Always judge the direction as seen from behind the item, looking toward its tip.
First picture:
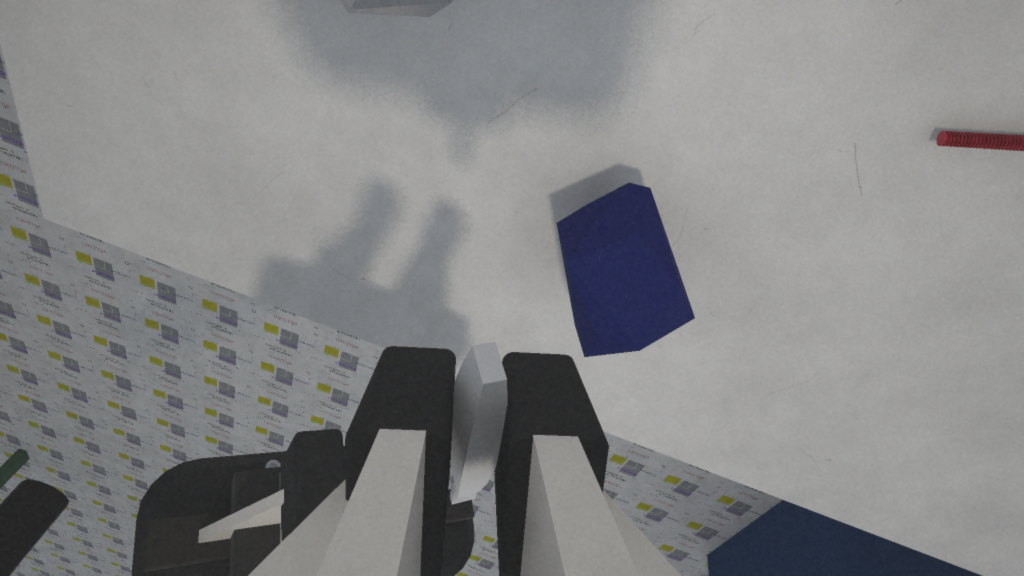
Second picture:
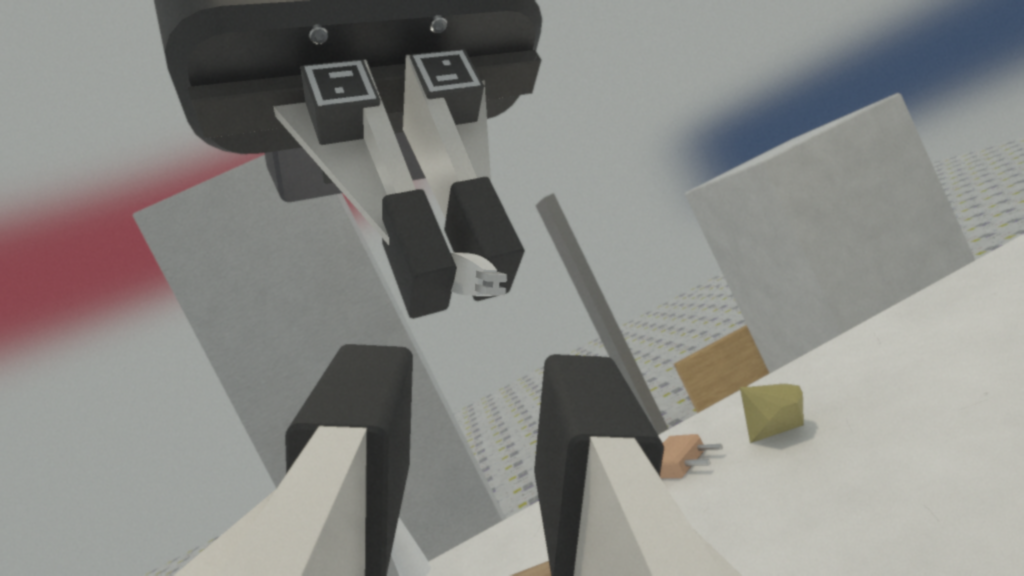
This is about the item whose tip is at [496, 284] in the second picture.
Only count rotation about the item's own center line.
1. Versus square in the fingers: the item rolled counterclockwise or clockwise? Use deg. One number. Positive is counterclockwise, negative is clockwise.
16

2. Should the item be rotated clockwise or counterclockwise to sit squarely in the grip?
Clockwise

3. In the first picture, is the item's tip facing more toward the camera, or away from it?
Away
